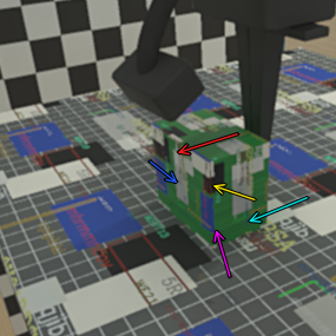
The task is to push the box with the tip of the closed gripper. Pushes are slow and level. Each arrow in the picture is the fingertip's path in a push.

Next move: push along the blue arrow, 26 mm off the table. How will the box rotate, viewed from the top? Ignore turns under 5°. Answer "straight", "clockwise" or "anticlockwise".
anticlockwise
